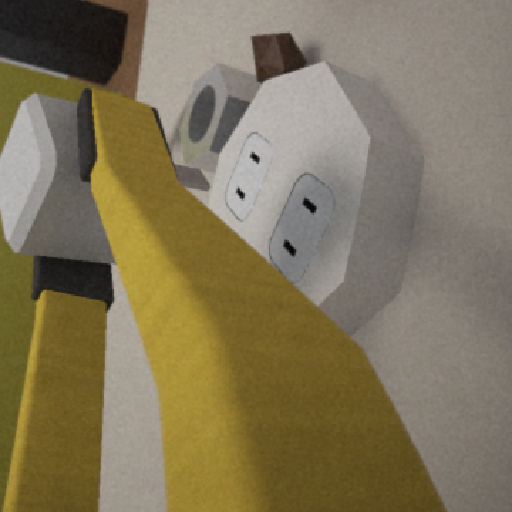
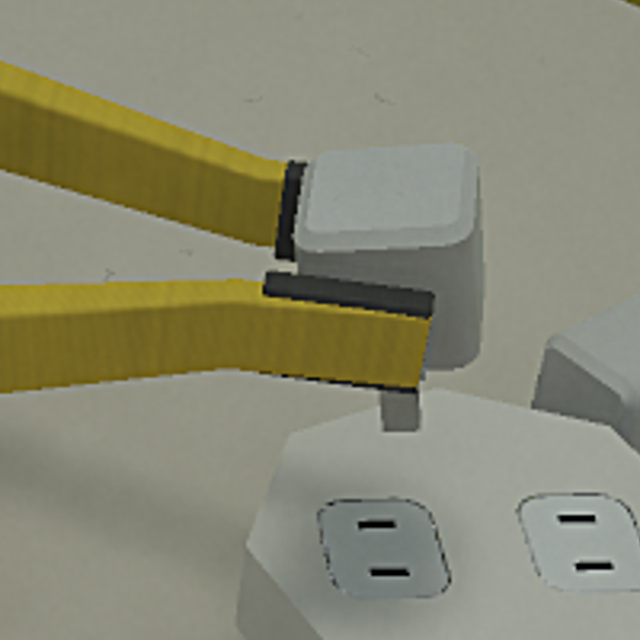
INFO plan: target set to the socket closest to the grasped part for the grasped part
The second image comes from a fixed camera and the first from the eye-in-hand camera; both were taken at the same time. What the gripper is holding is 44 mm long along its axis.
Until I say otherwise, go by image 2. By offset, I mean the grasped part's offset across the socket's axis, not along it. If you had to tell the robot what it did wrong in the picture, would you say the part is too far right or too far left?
I'd say it's too far left.

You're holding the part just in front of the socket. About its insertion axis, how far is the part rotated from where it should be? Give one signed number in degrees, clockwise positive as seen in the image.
+15°

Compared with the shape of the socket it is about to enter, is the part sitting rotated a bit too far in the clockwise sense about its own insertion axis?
Yes

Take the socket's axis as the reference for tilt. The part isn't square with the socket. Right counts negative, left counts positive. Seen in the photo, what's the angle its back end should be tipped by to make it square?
-12°

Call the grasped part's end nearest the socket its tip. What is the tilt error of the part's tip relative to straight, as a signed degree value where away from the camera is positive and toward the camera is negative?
+5°

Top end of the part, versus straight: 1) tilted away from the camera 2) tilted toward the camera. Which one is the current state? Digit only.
2

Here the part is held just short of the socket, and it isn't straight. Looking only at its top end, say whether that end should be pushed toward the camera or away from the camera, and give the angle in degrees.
Away from the camera, 5°
